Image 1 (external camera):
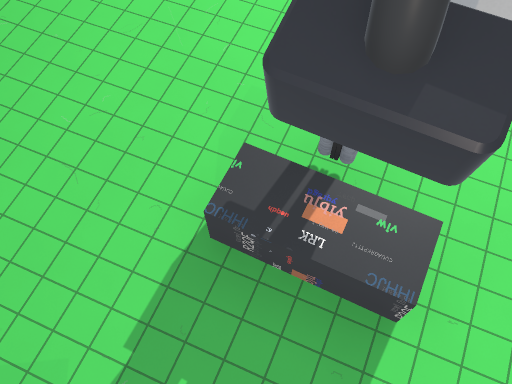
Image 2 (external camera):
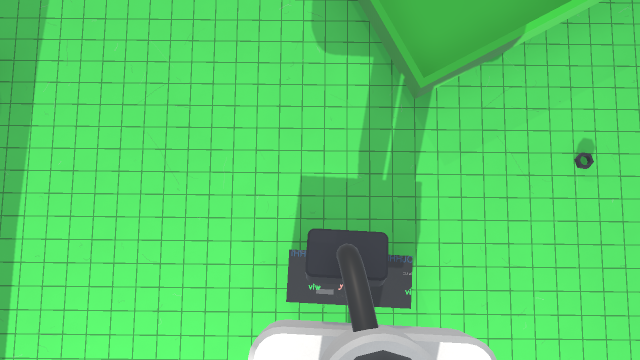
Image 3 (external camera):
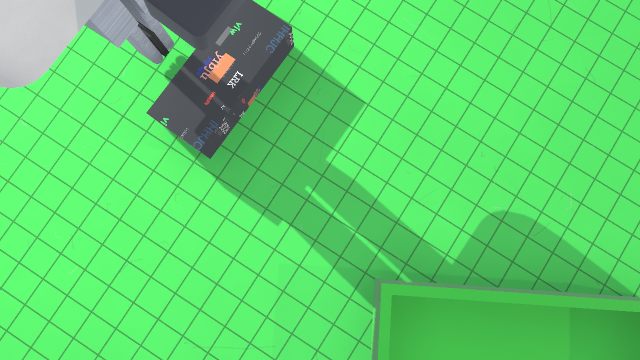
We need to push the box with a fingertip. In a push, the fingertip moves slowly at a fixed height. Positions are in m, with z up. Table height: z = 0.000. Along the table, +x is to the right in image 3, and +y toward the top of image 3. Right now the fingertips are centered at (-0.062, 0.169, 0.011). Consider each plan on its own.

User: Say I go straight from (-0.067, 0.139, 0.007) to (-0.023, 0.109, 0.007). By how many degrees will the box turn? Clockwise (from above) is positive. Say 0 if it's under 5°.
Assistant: -40

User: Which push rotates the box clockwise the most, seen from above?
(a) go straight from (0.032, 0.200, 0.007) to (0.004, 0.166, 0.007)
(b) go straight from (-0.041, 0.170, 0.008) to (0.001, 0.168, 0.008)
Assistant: (b)

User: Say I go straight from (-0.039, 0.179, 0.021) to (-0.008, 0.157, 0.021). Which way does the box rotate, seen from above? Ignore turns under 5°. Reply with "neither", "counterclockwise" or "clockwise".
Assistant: clockwise
